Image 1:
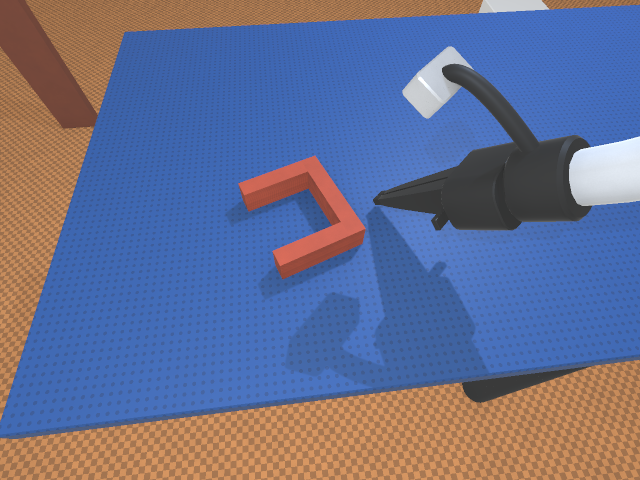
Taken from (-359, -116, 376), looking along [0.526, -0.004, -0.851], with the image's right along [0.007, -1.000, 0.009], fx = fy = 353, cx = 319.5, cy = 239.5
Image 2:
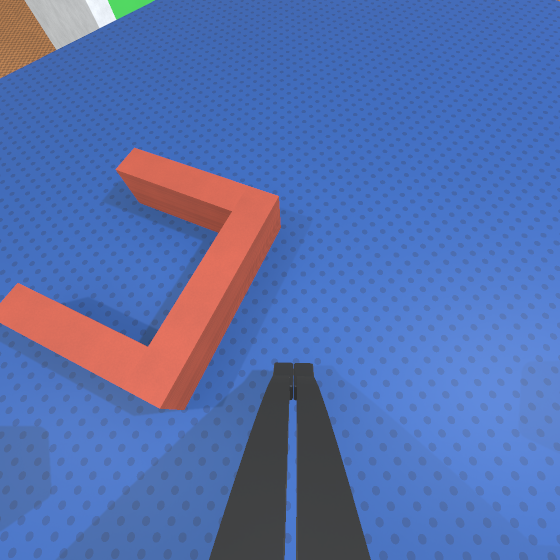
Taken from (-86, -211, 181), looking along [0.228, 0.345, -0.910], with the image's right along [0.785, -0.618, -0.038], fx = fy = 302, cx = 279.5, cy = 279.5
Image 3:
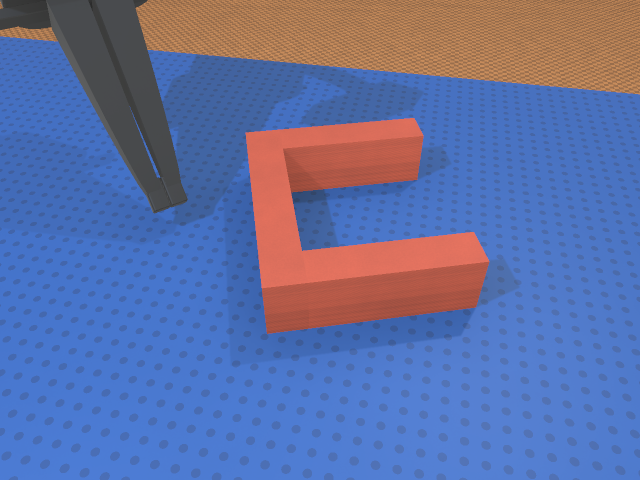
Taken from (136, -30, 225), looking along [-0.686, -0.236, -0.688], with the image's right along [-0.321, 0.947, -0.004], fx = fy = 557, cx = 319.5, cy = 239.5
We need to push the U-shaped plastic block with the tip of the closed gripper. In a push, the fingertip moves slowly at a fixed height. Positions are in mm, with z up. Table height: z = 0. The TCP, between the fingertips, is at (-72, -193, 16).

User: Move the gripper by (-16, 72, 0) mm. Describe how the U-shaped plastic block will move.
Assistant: It slides along with almost no turn.

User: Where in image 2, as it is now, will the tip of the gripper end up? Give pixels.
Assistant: (196, 290)
